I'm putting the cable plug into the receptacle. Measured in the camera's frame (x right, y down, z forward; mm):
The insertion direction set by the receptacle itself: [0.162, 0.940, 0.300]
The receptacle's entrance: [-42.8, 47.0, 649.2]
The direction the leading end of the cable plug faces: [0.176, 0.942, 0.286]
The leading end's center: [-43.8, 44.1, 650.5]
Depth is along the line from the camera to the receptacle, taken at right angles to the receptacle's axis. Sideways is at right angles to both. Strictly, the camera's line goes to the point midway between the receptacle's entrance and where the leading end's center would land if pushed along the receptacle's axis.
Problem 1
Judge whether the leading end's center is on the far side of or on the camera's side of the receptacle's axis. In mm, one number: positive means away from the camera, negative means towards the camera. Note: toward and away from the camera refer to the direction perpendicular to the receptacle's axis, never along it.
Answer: 2.2

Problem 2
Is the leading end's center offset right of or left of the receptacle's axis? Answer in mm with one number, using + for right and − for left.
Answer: -0.3

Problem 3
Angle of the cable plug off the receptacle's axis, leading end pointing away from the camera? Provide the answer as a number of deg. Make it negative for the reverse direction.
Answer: -1

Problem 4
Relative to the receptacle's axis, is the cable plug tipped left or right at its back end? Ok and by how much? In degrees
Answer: left, 1°
